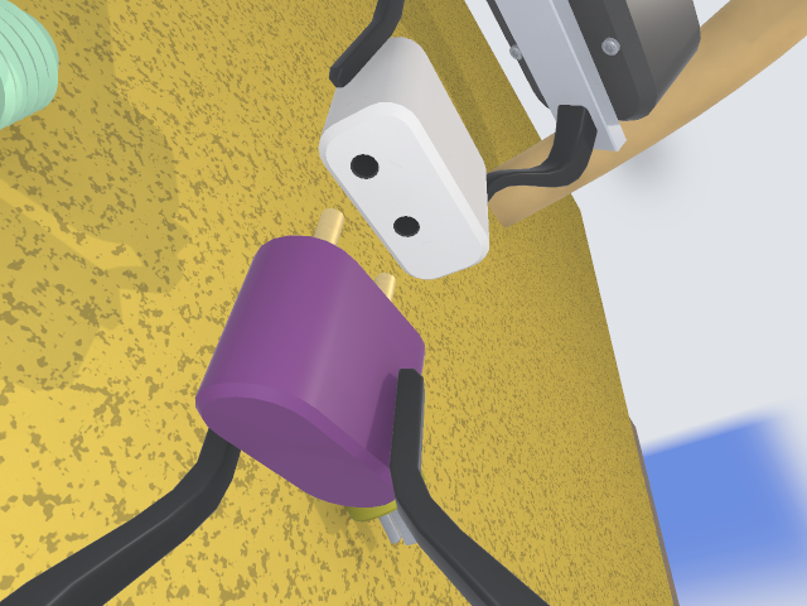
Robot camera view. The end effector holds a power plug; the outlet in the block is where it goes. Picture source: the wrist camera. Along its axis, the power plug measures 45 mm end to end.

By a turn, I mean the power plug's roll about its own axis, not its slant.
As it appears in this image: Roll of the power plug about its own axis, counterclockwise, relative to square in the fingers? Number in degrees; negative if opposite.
26

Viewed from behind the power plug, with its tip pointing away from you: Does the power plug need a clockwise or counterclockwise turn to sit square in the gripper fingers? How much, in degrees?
clockwise, 26 deg

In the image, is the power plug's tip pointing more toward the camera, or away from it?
away

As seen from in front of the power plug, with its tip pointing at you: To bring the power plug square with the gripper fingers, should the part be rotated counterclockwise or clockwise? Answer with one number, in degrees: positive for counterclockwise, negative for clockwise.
26
